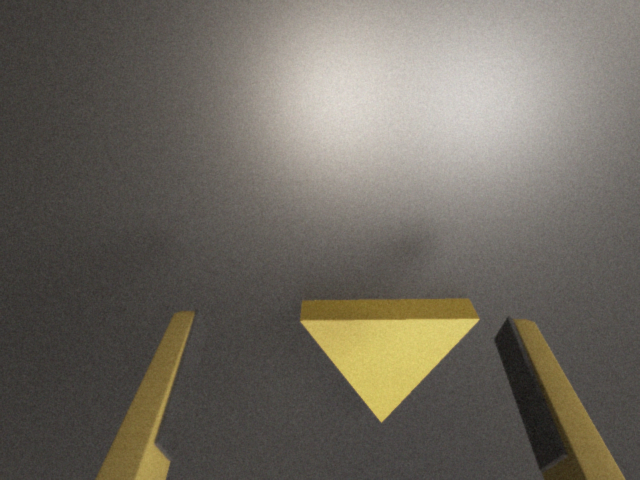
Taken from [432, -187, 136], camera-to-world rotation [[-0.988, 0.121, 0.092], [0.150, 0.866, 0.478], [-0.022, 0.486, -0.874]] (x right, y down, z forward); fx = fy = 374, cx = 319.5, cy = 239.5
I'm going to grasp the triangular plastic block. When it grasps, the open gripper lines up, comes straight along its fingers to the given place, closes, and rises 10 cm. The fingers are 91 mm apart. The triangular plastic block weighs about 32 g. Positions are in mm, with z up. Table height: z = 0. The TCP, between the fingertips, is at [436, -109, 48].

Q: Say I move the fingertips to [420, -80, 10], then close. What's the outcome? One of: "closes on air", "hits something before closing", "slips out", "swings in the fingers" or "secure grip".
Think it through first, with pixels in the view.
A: Open fingertips: [285, 308] and [498, 313]
Their height above the table: 10 mm
Way in: clear.
The fingers overlap it by 6 mm from their tips.
Width at the pads: 74 mm
Once gripped, the pads press on it head-on.
Weight: about 32 g
Center of mass: [384, 347]
The pads can hold that.
Answer: secure grip

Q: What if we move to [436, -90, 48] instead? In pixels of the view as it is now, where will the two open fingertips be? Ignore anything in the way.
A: [220, 364] and [494, 371]
